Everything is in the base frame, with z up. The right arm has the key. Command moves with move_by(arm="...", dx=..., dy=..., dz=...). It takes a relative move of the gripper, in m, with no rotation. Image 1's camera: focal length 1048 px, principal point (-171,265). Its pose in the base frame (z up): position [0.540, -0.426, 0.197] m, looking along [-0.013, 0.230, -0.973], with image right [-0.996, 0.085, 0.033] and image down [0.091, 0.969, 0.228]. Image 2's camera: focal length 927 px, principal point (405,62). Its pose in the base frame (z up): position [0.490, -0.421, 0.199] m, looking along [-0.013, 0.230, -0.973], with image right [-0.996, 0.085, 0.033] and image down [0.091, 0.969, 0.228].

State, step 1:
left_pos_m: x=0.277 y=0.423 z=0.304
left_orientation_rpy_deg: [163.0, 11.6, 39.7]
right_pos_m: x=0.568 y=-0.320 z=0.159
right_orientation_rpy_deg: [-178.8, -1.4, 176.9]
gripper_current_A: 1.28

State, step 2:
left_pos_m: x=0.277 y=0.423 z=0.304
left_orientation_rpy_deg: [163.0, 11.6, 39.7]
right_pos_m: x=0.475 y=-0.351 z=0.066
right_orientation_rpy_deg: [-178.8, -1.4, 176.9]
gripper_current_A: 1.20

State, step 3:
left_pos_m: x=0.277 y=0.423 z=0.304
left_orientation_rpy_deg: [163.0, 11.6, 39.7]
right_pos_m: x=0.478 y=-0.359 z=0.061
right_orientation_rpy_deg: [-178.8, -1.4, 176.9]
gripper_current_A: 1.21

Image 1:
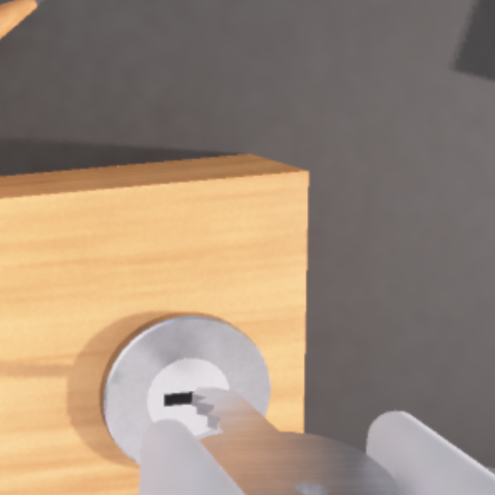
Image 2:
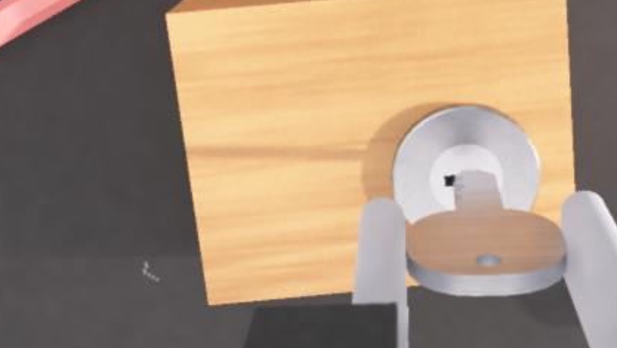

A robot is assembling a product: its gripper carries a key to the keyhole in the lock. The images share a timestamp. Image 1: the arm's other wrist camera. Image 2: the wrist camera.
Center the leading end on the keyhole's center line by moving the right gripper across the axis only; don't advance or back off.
move_by(arm="right", dx=0.001, dy=0.003, dz=0.000)
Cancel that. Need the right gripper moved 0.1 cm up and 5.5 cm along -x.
move_by(arm="right", dx=-0.055, dy=0.000, dz=0.001)
